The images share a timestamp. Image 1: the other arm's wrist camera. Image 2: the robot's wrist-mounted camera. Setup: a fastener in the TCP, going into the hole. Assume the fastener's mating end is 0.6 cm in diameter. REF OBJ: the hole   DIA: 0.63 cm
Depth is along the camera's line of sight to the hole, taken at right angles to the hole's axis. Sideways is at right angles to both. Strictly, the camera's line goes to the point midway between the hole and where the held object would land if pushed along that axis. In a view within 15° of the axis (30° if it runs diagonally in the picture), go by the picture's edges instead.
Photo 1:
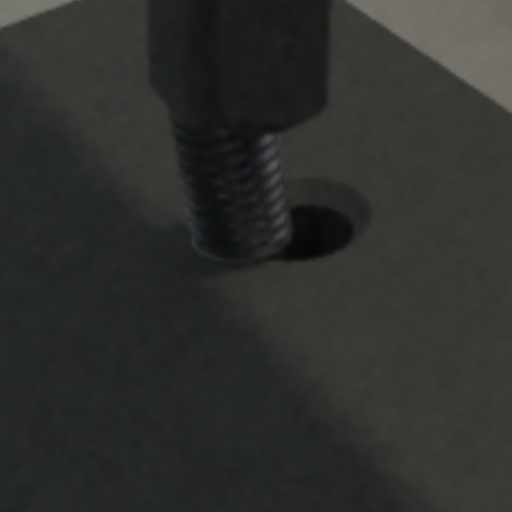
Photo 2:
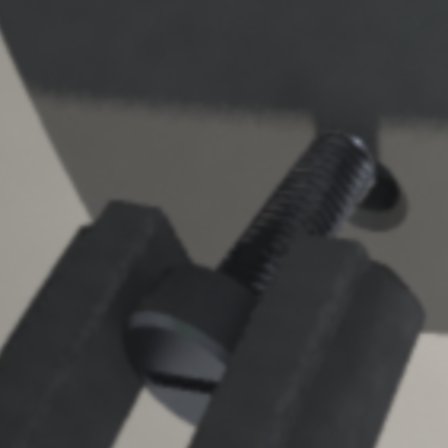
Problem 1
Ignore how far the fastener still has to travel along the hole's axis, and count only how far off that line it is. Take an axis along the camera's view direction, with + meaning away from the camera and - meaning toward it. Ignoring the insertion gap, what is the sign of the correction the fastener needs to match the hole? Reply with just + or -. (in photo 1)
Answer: +
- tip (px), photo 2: (345, 157)
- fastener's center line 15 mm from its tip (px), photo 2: (260, 278)
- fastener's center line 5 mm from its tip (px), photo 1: (231, 166)
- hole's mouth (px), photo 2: (360, 191)

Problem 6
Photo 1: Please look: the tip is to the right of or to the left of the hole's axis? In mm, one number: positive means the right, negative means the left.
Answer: -3

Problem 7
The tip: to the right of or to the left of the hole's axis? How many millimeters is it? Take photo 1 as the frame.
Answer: 3 mm left
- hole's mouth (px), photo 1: (298, 218)
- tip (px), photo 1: (242, 237)
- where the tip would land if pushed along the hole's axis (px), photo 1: (242, 240)
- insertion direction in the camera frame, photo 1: [0.01, 0.77, 0.64]

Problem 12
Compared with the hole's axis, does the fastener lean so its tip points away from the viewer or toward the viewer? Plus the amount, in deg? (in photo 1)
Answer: 2 degrees away
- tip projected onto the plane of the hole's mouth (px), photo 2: (346, 155)
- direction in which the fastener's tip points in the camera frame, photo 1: [-0.01, 0.75, 0.66]

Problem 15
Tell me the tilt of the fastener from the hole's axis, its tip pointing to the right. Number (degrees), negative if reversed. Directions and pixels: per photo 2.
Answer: +2

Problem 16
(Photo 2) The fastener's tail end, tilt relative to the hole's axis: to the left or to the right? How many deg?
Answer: 2 degrees left
